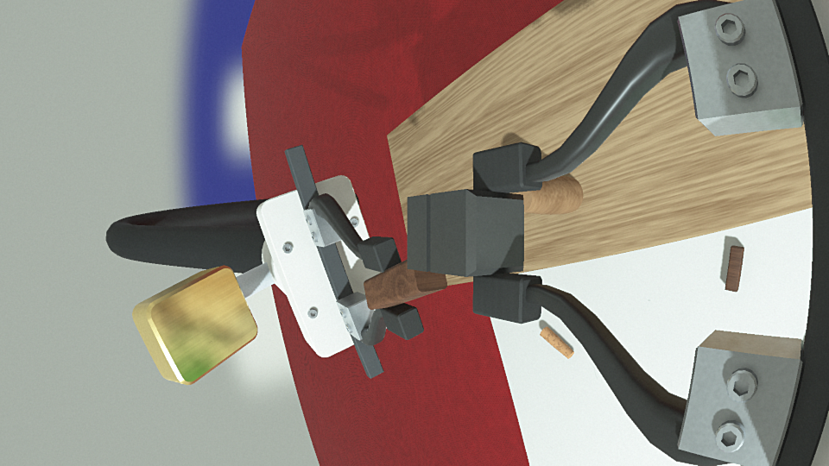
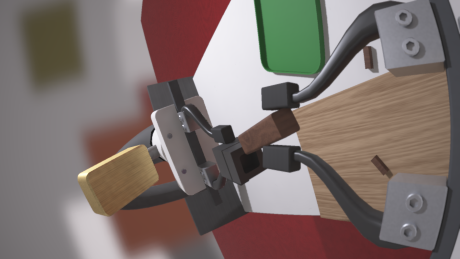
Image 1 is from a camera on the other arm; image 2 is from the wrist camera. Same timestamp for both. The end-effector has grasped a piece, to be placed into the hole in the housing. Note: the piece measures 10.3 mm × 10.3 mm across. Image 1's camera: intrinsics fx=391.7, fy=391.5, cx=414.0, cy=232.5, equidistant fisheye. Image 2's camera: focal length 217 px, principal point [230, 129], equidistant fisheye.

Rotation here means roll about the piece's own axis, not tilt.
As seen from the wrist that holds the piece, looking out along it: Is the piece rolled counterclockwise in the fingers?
Yes

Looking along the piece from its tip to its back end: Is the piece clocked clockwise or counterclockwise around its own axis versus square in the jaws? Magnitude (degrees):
Clockwise, 19.5 deg

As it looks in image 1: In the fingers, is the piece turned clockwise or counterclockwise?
Clockwise

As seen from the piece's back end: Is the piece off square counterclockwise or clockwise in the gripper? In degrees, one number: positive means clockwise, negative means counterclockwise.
-19.5
